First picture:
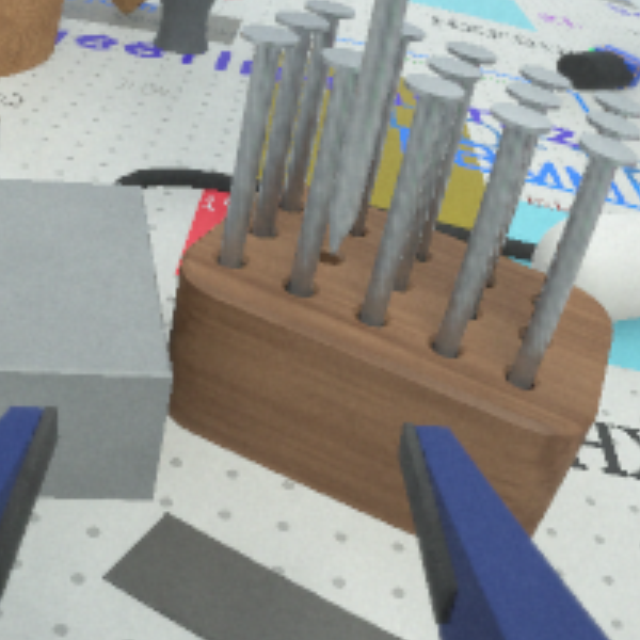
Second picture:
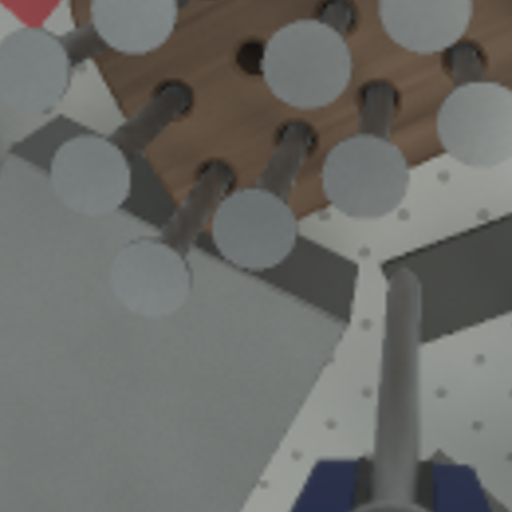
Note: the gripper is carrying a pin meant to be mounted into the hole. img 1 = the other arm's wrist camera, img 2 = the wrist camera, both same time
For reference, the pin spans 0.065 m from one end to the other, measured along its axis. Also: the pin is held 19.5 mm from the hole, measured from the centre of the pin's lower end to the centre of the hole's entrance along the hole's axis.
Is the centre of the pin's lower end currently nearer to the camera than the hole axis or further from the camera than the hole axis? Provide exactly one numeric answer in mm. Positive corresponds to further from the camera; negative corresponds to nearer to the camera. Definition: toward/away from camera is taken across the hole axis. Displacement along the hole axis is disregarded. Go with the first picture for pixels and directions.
-34.3
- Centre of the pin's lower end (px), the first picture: (333,253)
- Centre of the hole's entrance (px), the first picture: (328,255)
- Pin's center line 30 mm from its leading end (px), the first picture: (378,58)
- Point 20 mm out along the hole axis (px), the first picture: (351,160)
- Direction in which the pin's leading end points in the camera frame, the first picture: [-0.12, 0.83, 0.55]
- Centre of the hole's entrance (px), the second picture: (253,58)
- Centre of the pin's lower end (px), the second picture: (404,268)
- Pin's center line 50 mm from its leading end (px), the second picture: (395,460)
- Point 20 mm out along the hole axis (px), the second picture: (229,83)
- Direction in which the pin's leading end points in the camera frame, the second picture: [0.09, -0.39, 0.91]
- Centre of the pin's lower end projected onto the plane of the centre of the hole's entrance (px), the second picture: (406,223)
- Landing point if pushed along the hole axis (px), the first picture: (305,358)
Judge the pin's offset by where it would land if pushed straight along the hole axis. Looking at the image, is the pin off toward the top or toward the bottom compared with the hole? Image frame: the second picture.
It's off toward the bottom of the image.
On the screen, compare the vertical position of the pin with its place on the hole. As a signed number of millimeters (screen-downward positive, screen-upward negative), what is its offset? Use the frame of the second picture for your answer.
+25.2 mm
